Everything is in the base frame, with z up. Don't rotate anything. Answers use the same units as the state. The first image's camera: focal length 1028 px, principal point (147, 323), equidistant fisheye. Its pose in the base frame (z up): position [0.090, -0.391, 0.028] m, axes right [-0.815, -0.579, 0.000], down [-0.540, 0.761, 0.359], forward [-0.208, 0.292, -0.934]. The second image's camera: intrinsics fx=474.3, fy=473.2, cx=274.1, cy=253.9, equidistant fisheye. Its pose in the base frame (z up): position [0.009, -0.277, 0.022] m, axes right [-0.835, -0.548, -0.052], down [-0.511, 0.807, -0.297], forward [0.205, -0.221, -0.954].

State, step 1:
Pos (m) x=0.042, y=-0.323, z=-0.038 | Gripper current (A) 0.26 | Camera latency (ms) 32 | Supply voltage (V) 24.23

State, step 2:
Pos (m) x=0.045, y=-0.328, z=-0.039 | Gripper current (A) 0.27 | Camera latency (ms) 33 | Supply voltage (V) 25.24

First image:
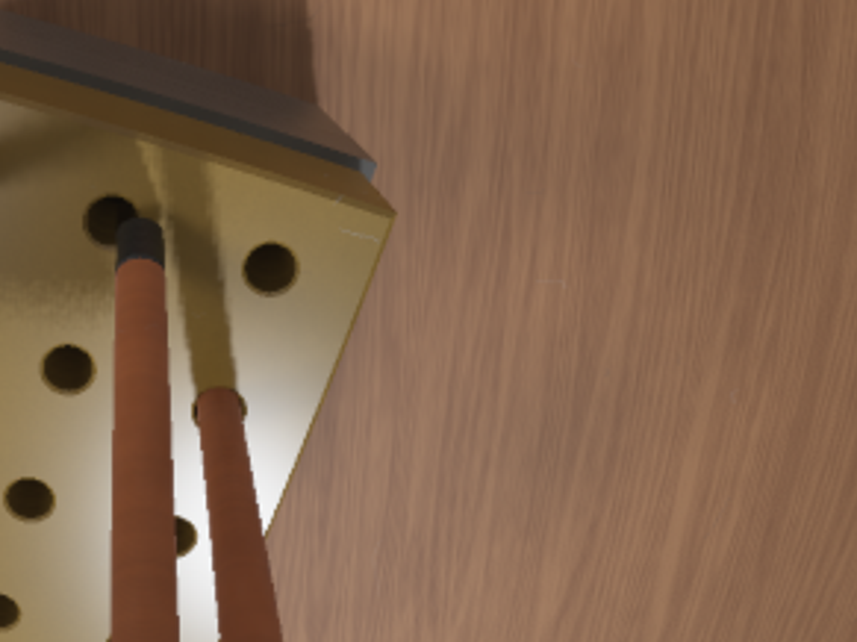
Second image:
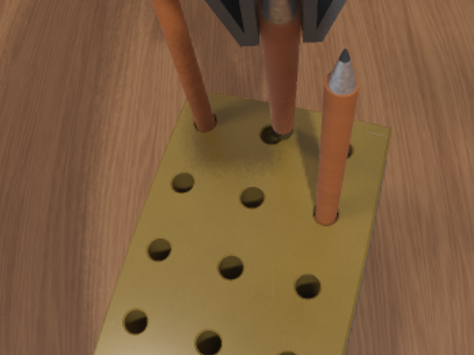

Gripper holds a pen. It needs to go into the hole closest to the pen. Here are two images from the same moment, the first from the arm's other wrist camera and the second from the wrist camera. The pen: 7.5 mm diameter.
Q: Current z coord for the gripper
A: -0.039 m
